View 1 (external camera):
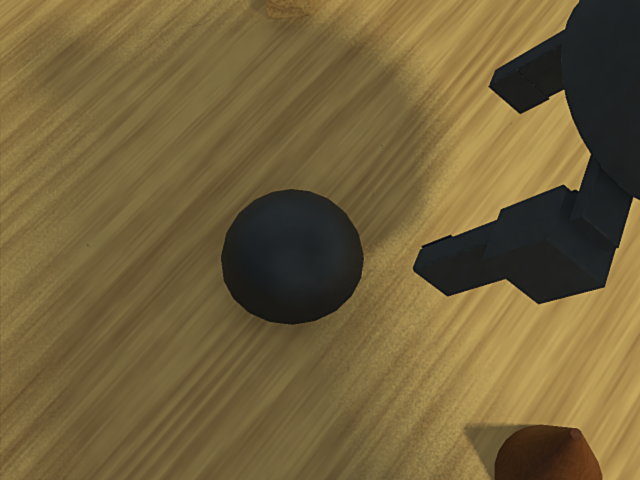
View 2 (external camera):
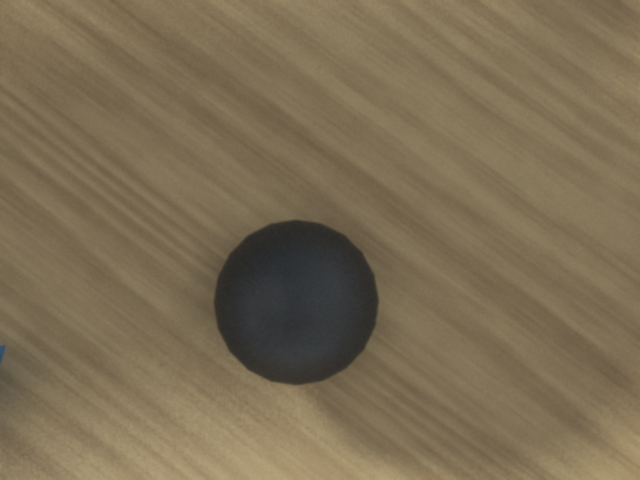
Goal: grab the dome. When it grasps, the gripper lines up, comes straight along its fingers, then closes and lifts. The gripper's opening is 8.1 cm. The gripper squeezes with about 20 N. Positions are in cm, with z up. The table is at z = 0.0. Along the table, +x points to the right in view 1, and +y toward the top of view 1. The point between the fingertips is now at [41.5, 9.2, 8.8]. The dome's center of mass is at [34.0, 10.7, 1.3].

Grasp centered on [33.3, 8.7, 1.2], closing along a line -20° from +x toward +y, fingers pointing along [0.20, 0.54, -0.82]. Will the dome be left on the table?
Yes
